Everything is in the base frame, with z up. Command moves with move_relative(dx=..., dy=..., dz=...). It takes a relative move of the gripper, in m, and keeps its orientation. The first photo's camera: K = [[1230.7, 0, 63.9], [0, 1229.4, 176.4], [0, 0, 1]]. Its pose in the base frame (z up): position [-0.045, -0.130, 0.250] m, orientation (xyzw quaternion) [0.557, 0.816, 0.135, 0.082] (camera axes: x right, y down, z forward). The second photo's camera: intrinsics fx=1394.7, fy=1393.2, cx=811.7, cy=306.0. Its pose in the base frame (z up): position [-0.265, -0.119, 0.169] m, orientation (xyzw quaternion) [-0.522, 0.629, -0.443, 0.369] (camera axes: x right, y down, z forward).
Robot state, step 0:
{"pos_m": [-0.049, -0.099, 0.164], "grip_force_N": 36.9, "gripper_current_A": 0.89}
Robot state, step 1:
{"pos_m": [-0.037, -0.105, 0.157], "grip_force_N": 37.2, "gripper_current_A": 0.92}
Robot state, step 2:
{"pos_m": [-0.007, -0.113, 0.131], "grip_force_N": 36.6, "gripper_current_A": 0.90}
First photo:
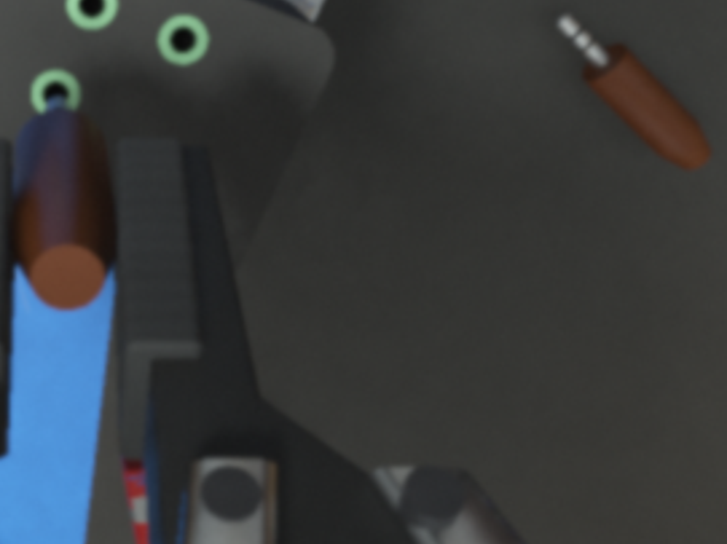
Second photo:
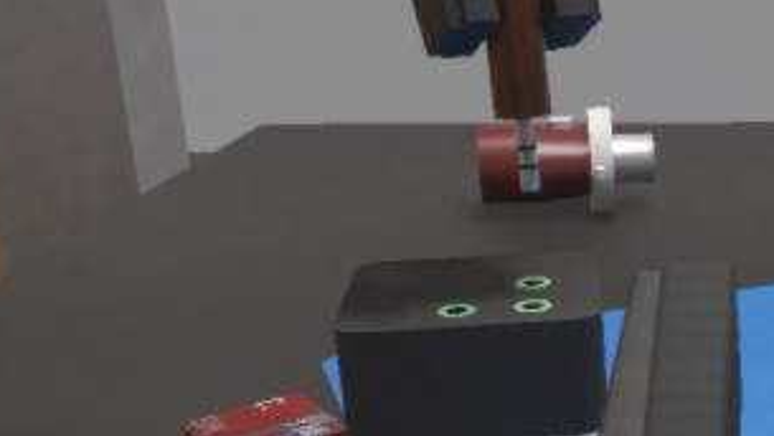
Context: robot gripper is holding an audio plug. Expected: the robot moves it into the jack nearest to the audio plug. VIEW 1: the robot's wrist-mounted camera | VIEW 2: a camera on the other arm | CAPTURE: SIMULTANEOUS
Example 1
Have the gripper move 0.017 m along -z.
move_relative(dx=0.000, dy=0.000, dz=-0.017)
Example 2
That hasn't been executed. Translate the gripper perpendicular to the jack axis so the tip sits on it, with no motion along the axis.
move_relative(dx=0.003, dy=0.001, dz=0.000)
